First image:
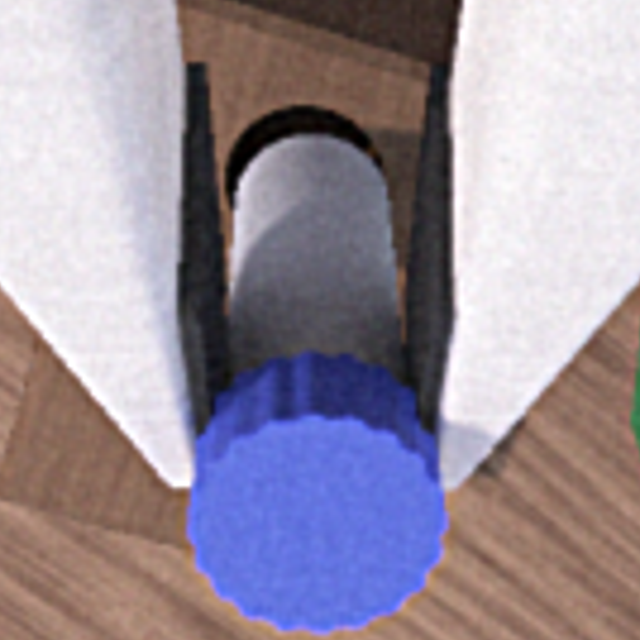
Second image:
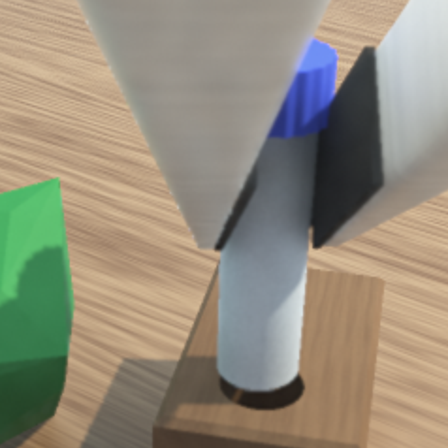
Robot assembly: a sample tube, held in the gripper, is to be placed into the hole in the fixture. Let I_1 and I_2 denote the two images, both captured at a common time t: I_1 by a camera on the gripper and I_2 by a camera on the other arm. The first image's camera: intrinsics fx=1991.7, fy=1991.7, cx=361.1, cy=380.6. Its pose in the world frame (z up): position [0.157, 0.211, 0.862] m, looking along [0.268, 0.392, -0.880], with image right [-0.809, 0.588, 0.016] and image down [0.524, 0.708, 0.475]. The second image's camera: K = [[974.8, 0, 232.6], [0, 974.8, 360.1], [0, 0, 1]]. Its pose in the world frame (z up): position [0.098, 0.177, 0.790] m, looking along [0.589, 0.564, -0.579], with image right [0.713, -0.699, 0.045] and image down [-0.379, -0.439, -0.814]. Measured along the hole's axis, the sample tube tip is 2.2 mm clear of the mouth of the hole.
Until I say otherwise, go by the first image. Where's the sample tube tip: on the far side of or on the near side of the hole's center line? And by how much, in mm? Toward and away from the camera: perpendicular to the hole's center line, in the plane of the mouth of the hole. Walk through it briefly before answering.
The first image: leading end at [312, 202], hole at [304, 180]
The second image: leading end at [257, 370], hole at [261, 384]
Let g be the gap along the axis, d the offset away from the first image's camera, and s the offset to the right in the first image
s ≈ 0.8 mm
In the first image it looks 2.0 mm out along the axis: 0.38 g + 0.92 d = 2.0
In the second image it looks 2.4 mm out along the axis: 0.8 g + 0.59 d - 0.11 s = 2.4
Solving: g = 2.2 mm, d = 1.3 mm
So: 1.3 mm to the far side
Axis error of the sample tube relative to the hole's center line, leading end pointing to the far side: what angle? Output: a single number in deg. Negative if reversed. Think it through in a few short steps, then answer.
Leading end at [312, 202]
50 mm back along its center line: [316, 479]
If it were straight, that would be at [307, 476]
The difference has a component of 2.6 px to the far side
At about 11.89 px/mm, that's 2.6 / 11.89 = 0.2 mm
Its rear end leans asin(0.2 / 50) = 0° that way
So: 0
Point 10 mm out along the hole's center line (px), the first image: [303, 223]
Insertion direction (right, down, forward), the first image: [-0.02, -0.47, 0.88]
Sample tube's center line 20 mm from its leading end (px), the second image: [262, 271]
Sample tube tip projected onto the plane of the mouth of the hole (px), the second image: [256, 380]
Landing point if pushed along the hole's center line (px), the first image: [312, 193]
